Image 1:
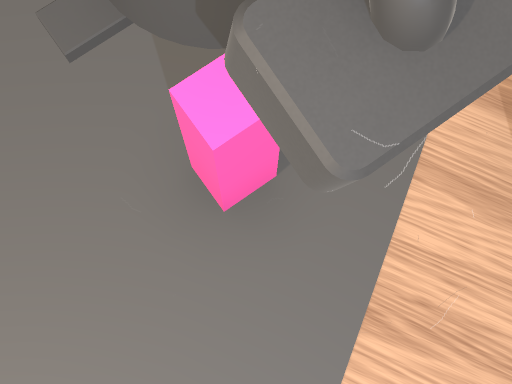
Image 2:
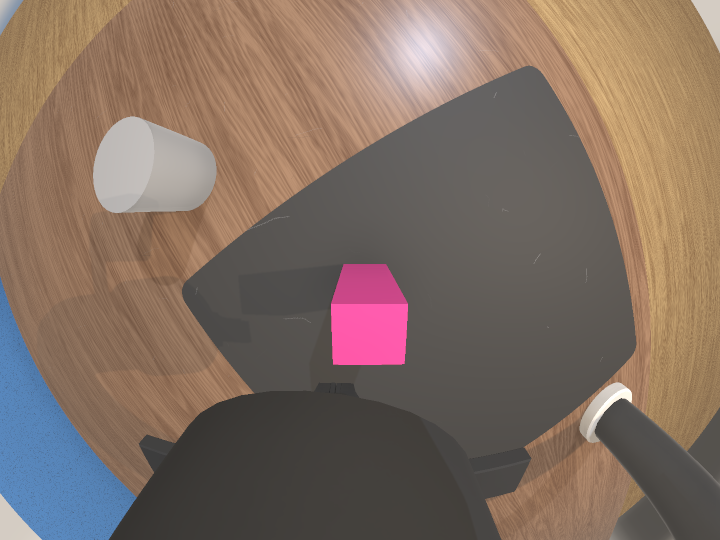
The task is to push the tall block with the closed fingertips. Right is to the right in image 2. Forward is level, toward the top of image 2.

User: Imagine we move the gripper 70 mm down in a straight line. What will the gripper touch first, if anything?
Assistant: The tall block
